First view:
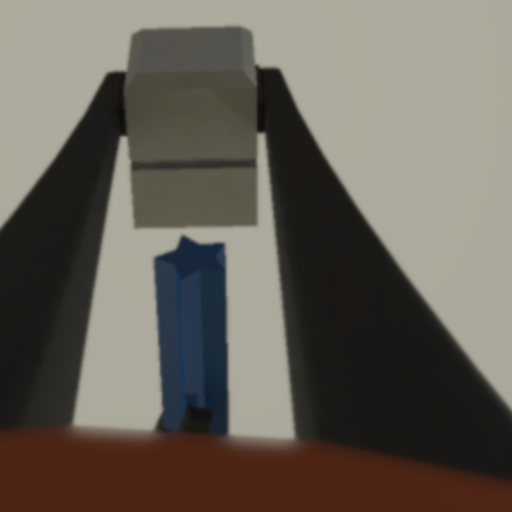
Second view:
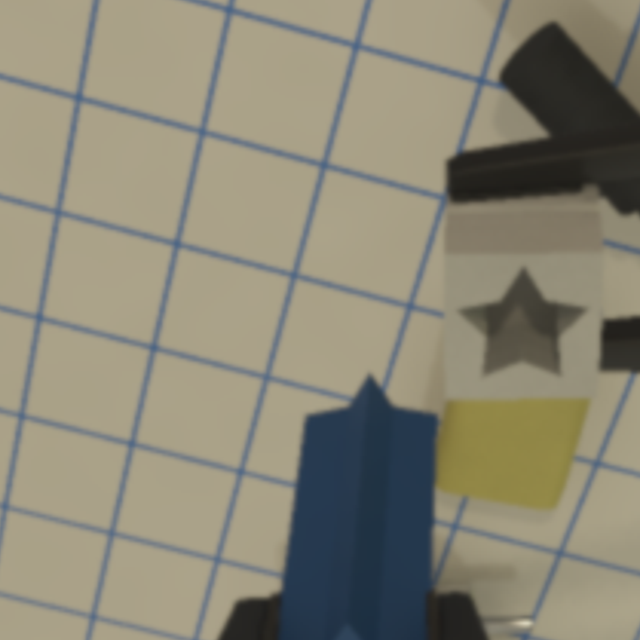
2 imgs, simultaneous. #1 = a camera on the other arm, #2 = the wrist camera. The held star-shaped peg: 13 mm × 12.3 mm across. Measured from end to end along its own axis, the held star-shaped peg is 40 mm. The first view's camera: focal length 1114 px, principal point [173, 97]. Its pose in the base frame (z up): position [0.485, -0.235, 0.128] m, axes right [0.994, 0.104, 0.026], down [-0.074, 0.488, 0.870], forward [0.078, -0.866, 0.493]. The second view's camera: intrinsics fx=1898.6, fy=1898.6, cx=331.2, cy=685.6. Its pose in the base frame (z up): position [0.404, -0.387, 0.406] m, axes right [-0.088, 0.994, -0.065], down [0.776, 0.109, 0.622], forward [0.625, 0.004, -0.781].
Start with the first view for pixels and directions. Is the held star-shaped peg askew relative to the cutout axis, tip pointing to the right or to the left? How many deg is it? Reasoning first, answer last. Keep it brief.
Tip at [193, 256]
30 mm back along its center line: [198, 388]
If it were straight, that would be at [199, 388]
The difference has a component of 0.8 px to the left
At about 5.48 px/mm, that's 0.8 / 5.48 = 0.1 mm
Its tail end leans asin(0.1 / 30) = 0° that way
Final answer: 0°
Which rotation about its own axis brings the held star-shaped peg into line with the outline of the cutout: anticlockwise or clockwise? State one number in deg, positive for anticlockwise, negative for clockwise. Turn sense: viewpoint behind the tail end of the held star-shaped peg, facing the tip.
0
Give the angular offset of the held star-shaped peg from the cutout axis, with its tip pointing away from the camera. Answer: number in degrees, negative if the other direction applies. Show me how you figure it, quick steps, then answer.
Tip at [193, 256]
30 mm back along its center line: [198, 388]
If it were straight, that would be at [199, 388]
The difference has a component of 0.0 px nearer to the camera
At about 3.94 px/mm, that's 0.0 / 3.94 = 0.0 mm
Its tail end leans asin(0.0 / 30) = 0° that way
Final answer: 0
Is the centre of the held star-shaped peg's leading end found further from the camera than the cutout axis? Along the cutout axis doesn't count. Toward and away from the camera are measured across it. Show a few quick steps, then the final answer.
The first view: tip at [193, 256], cutout at [196, 193]
The second view: tip at [371, 432], cutout at [522, 328]
Let g be the gap along the axis, d the offset away from the first view's camera, and s the offset to the right in the first view
s ≈ -0.9 mm
In the first view it looks 10.6 mm out along the axis: 0.83 g - 0.56 d = 10.6
In the second view it looks -15.0 mm across the axis (right is positive): -1.0 d - 0.08 s = -15.0
Solving: g = 22.9 mm, d = 15.1 mm
Final answer: yes
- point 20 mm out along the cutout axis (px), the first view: [200, 299]
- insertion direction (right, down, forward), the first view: [-0.04, -0.87, -0.49]
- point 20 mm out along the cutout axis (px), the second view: [525, 427]
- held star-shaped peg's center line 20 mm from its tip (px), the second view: [362, 550]
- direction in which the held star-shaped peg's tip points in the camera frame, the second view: [0.06, -0.63, 0.77]
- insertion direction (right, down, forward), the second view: [0.06, -0.64, 0.77]
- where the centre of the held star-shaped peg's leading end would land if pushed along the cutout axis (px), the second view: [381, 317]
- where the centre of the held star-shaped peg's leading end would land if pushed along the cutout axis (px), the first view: [188, 140]
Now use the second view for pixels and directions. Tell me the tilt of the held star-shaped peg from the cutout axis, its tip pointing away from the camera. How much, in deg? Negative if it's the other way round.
0
